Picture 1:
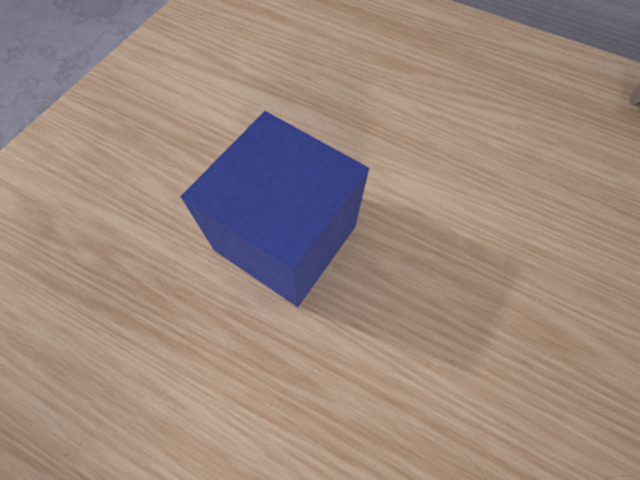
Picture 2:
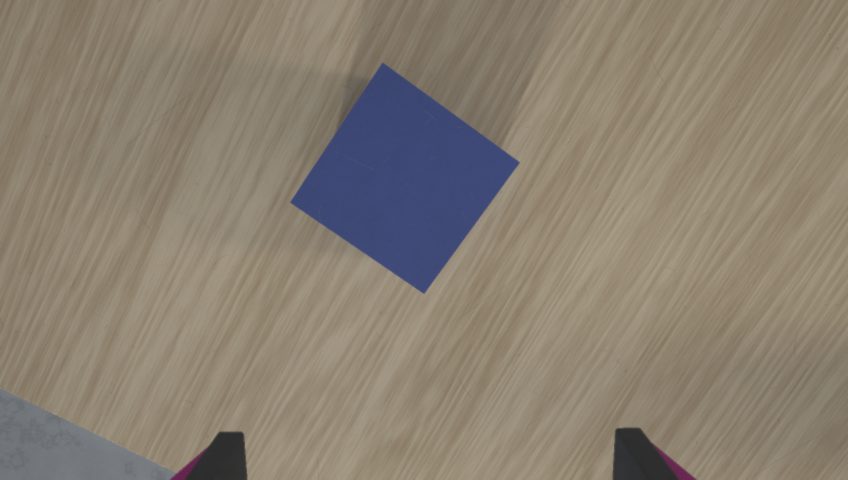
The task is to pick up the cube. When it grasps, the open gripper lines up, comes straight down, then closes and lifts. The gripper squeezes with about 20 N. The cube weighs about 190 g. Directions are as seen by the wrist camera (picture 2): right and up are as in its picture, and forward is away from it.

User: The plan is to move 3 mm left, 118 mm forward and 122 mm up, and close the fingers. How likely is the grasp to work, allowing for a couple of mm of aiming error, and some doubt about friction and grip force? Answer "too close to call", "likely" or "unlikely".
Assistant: unlikely

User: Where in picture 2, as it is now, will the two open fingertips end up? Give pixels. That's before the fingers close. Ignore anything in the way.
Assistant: (334, 46) and (502, 44)

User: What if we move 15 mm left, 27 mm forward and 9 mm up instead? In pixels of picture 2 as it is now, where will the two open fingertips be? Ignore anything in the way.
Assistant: (221, 376) and (509, 373)

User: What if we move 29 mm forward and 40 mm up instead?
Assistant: (286, 249) and (570, 246)

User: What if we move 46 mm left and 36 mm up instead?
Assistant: (7, 271) and (372, 267)
